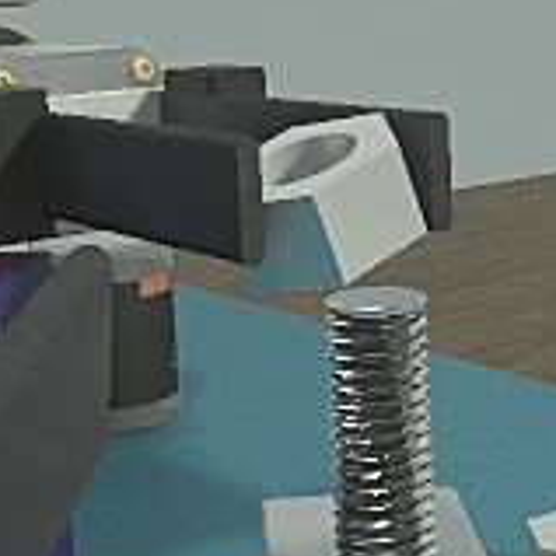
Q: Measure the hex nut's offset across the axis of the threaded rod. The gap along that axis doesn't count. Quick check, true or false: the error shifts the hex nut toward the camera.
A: True
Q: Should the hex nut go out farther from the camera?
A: Yes
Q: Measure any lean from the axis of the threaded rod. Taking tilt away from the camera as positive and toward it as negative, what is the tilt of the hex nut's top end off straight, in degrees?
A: -13°
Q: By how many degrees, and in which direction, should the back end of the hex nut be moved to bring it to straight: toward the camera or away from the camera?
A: 13°, away from the camera
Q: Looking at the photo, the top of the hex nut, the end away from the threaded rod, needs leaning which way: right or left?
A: right
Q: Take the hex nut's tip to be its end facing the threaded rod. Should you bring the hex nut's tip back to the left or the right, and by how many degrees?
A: The left, 16°
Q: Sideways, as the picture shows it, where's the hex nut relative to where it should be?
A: Too far left
